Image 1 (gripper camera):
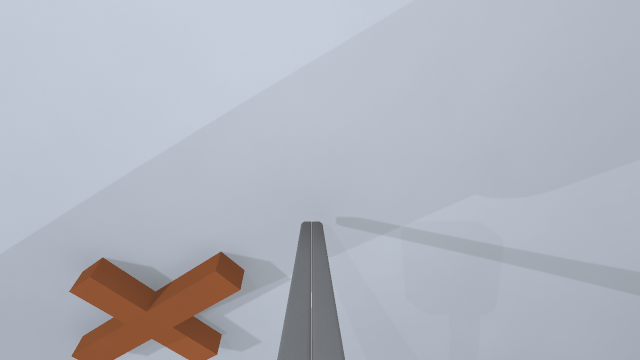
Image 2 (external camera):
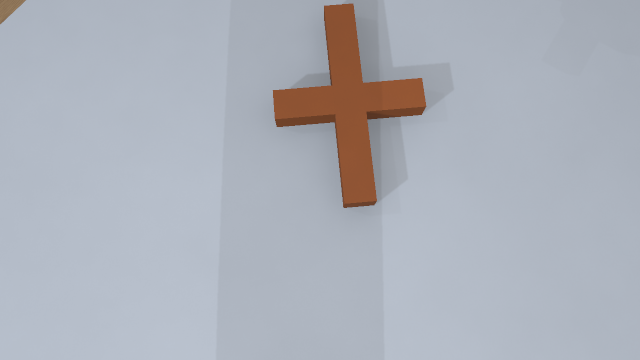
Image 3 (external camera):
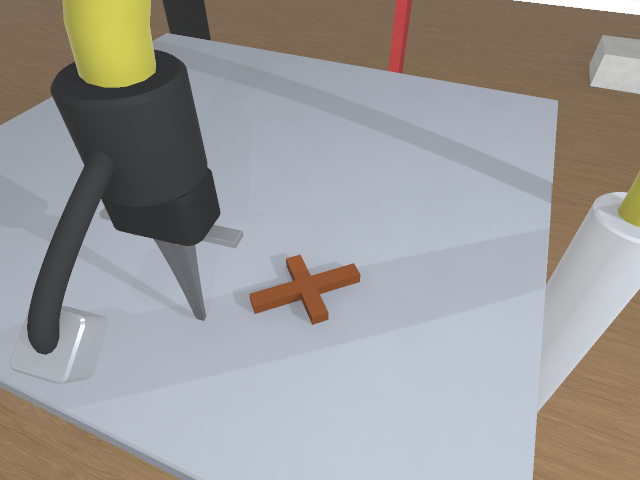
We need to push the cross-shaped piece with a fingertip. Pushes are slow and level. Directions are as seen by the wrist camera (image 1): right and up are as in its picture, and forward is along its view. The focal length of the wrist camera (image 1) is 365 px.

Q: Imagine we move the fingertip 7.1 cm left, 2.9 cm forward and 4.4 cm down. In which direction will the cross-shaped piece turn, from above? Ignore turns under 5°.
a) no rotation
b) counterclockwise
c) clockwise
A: a

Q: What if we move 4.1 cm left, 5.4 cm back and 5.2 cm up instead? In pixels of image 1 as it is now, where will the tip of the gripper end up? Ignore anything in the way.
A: (159, 59)

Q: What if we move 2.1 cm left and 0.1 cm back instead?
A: (261, 225)
